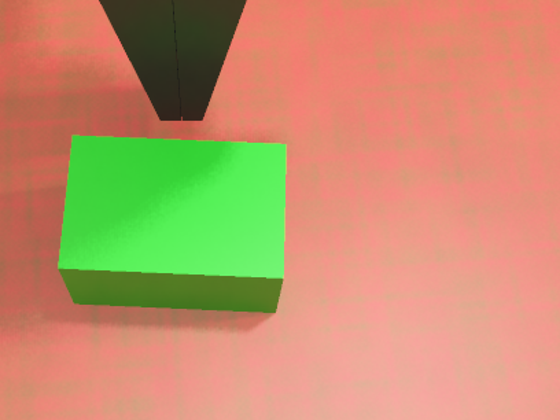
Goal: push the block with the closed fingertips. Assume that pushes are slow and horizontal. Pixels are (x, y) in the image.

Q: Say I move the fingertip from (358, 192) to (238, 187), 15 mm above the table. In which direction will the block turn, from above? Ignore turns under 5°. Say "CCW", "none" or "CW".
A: CCW
